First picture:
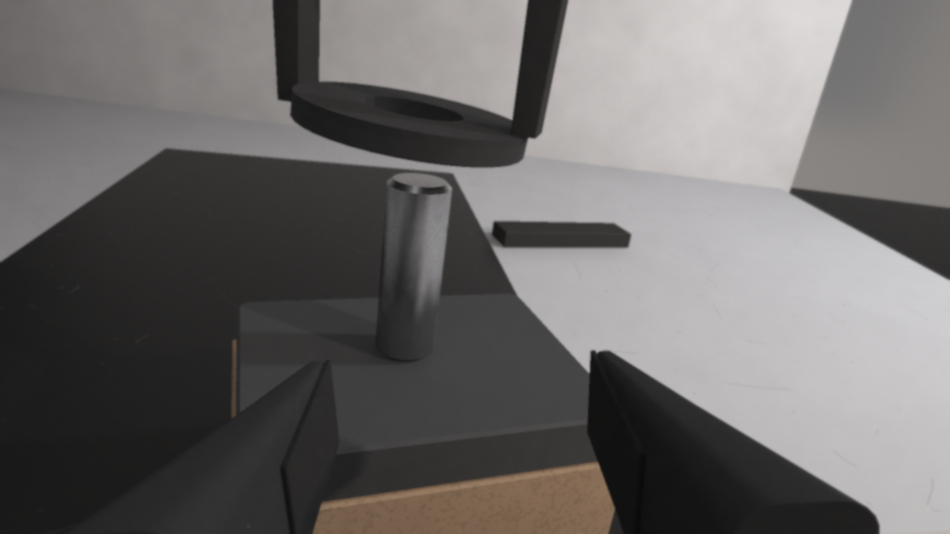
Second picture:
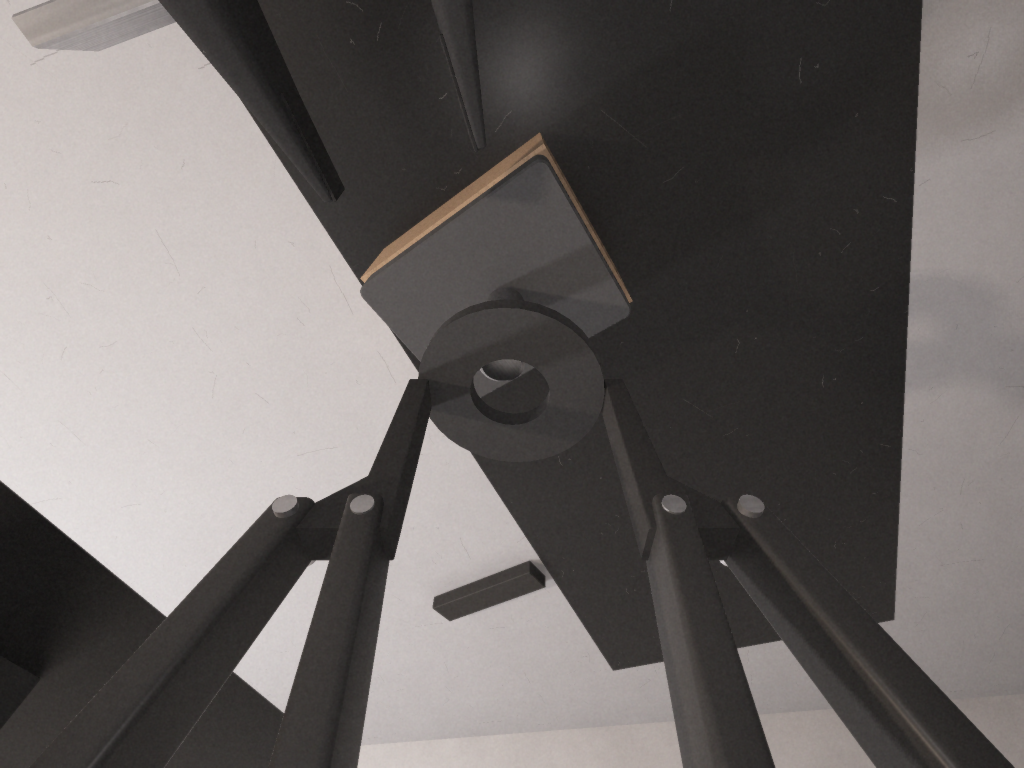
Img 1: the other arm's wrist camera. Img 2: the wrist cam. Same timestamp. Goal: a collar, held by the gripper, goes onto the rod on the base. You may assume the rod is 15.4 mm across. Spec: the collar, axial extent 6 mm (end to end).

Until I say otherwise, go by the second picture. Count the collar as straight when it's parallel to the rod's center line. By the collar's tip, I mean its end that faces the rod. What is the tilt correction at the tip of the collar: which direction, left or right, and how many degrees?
Left, 4°
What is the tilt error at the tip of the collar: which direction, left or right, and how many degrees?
Right, 4°
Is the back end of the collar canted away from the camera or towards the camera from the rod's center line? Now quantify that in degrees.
0°
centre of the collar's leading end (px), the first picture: (410, 132)
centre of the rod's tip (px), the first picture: (420, 179)
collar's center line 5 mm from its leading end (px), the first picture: (413, 111)
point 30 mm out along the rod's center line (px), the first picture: (433, 46)
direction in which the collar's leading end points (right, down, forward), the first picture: [-0.20, 0.90, 0.38]
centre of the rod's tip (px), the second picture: (501, 364)
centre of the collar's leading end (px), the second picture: (511, 382)
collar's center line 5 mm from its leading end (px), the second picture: (510, 392)
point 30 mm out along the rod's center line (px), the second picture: (497, 423)
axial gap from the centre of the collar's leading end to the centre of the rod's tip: 11 mm
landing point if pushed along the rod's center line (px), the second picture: (512, 364)
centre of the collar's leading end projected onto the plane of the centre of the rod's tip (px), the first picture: (406, 177)
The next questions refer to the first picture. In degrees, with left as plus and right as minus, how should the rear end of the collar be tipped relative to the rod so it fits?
+4°
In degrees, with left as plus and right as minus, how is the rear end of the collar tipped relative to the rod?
-4°
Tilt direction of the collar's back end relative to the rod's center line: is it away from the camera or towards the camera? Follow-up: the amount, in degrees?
1° towards
